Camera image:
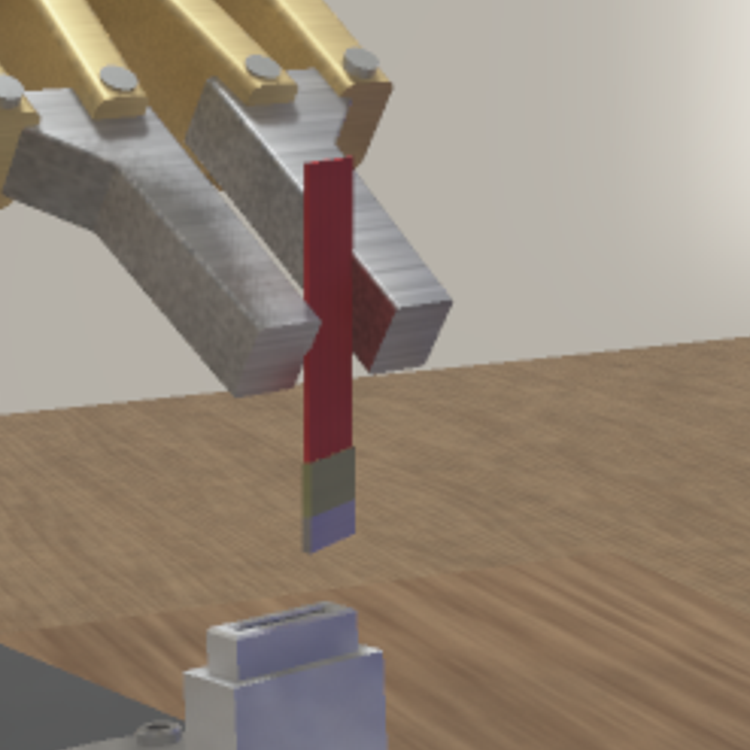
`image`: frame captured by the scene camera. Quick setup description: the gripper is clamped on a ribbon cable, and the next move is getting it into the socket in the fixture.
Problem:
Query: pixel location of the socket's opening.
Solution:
[282, 617]

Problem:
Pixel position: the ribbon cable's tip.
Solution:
[328, 543]

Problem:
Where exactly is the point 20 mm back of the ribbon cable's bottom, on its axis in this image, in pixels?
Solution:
[328, 365]

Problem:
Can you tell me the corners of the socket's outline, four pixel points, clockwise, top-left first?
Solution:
[231, 627], [322, 605], [332, 608], [240, 630]

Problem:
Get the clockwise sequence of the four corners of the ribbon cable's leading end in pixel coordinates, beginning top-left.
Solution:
[301, 553], [345, 533], [354, 534], [311, 553]

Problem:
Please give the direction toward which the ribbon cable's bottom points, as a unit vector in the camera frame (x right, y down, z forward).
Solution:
[-0.01, 1.00, 0.07]

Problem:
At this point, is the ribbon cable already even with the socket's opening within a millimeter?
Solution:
no

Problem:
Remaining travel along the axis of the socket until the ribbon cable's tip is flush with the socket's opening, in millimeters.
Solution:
8.8 mm

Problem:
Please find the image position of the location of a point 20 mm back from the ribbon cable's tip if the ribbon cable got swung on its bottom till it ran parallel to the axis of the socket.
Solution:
[321, 366]

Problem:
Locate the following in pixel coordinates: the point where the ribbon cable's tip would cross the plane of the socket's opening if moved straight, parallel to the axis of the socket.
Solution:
[331, 620]

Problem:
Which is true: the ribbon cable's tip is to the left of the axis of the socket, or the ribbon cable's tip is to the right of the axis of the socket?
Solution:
right

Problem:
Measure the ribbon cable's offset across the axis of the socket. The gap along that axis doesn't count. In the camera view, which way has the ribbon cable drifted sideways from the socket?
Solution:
To the right

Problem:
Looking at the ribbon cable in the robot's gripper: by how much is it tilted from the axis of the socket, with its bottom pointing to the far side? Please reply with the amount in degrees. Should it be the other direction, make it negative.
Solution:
-2

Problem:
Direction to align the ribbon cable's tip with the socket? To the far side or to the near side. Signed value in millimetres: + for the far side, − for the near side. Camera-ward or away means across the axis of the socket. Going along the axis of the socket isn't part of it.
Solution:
2.3

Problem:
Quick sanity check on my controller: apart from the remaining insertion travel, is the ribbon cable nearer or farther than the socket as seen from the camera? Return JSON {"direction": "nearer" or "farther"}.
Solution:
{"direction": "nearer"}

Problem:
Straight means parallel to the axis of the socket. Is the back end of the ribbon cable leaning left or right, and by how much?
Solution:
Right, 2°

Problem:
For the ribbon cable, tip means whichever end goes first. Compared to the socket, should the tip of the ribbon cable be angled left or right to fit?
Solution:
Right.

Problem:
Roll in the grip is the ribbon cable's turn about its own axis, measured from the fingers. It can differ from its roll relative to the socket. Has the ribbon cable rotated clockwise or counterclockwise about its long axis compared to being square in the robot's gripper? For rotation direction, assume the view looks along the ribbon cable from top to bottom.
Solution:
counterclockwise

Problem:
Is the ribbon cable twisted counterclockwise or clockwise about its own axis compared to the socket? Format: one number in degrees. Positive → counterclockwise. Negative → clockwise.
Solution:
29

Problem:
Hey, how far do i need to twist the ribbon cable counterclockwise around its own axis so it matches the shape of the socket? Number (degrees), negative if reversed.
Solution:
-29
